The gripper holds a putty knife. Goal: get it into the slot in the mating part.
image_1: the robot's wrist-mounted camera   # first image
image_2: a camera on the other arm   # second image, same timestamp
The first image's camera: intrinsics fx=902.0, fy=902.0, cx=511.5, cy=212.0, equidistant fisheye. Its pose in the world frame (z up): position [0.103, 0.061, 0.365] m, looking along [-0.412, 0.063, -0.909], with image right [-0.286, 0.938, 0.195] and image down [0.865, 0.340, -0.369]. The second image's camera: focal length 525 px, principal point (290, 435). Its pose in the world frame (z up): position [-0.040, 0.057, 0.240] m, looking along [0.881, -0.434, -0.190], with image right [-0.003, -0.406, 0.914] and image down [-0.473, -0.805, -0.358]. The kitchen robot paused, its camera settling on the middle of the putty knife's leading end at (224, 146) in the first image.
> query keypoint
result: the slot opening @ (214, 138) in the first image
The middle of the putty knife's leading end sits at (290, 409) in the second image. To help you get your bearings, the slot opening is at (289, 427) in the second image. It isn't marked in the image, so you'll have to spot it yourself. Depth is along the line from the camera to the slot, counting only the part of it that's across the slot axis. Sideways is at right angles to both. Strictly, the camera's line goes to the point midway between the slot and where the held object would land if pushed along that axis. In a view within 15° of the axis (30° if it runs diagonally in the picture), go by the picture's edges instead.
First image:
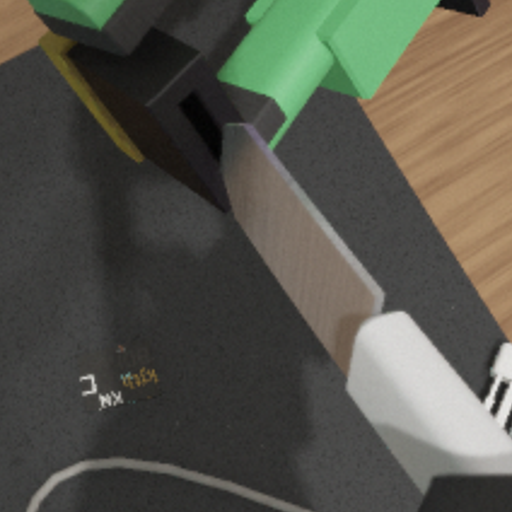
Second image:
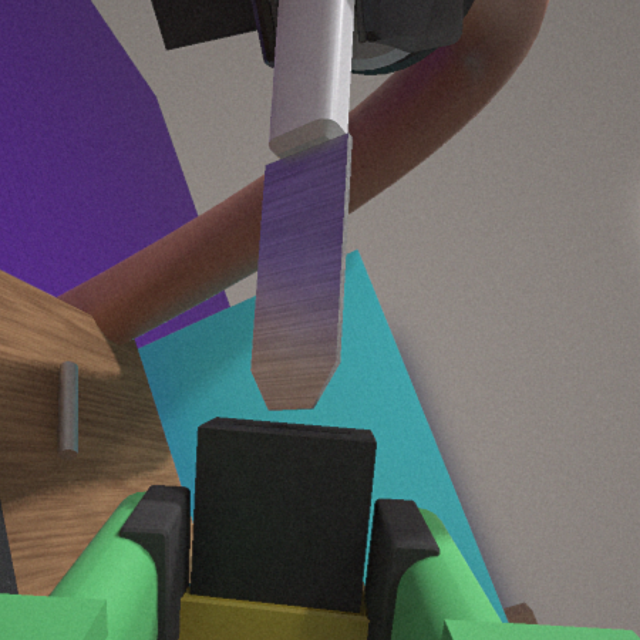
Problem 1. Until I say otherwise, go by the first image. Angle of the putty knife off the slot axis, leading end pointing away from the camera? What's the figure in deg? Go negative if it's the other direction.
3
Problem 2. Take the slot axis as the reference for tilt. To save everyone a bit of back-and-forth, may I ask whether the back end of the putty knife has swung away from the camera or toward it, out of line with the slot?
Toward
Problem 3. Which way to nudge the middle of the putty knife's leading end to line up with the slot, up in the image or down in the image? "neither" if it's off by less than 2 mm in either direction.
neither
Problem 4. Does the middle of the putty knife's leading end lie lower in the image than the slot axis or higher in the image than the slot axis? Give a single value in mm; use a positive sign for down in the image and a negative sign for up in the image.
0.3
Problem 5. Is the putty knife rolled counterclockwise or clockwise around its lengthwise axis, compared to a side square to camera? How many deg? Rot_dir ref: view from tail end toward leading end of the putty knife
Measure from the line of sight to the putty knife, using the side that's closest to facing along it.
clockwise, 32 degrees
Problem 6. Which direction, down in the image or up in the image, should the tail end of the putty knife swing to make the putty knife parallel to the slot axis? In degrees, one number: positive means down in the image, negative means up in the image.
-15
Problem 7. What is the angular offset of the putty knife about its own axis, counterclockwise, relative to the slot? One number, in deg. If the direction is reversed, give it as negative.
-31
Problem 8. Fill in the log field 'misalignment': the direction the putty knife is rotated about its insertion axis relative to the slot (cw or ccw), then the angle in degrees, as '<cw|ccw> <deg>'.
cw 31
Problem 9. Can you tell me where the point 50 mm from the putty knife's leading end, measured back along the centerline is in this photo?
(369, 344)
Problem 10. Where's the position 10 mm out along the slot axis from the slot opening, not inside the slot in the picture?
(248, 159)
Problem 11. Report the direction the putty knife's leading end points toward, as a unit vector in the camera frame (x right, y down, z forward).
[-0.60, -0.59, 0.54]
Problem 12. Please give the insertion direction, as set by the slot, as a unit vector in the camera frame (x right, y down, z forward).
[-0.77, -0.40, 0.49]
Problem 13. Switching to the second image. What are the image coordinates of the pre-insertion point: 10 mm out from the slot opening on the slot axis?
(293, 372)
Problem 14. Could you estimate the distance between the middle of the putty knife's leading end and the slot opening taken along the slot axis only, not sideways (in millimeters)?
3.2 mm
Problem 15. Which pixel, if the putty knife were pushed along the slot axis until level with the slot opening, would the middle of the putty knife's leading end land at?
(289, 427)
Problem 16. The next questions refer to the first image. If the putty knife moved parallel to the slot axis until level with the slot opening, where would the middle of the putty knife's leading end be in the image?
(213, 139)
